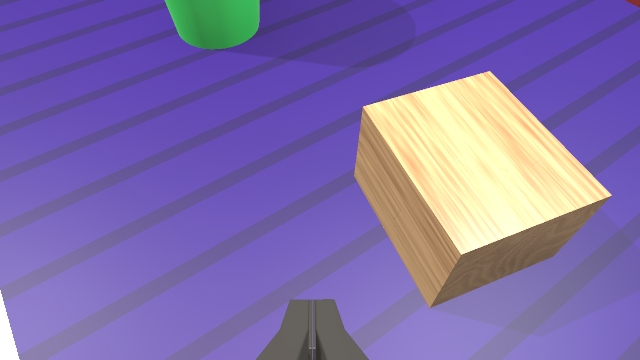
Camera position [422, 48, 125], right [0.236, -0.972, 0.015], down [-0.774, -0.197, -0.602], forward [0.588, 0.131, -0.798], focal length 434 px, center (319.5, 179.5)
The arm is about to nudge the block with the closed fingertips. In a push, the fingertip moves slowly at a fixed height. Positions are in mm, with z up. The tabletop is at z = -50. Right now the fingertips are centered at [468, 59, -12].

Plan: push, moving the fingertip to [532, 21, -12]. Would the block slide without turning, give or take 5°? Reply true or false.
true
